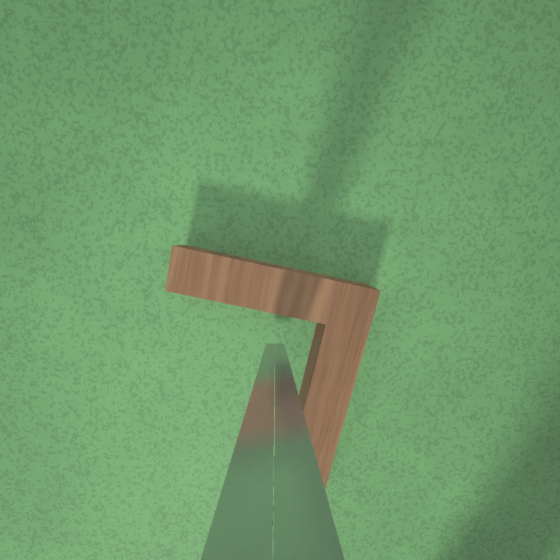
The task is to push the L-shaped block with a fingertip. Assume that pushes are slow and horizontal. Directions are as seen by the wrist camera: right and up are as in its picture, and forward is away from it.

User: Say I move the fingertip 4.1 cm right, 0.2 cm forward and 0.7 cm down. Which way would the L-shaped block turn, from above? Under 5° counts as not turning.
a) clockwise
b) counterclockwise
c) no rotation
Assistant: c

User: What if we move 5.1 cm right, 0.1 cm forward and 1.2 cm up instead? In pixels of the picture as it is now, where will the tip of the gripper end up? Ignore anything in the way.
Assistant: [364, 324]

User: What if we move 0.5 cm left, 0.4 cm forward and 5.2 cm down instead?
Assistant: [267, 433]

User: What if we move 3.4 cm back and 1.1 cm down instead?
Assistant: [273, 390]
